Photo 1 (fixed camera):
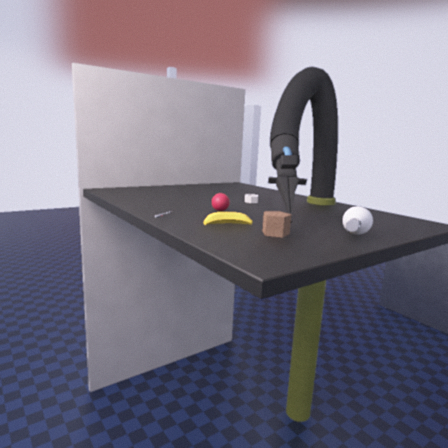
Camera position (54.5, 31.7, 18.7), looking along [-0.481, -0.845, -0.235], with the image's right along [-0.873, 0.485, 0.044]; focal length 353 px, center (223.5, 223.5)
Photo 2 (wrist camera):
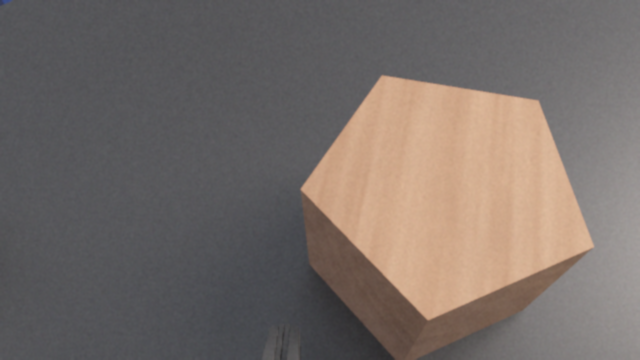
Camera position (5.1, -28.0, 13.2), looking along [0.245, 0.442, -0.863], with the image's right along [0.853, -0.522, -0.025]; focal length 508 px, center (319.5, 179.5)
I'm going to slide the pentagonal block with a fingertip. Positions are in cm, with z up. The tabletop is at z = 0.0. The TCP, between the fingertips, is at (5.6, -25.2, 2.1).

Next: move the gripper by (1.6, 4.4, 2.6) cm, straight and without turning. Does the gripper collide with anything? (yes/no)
no

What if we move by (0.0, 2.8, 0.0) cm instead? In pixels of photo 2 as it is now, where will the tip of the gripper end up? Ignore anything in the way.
(228, 235)
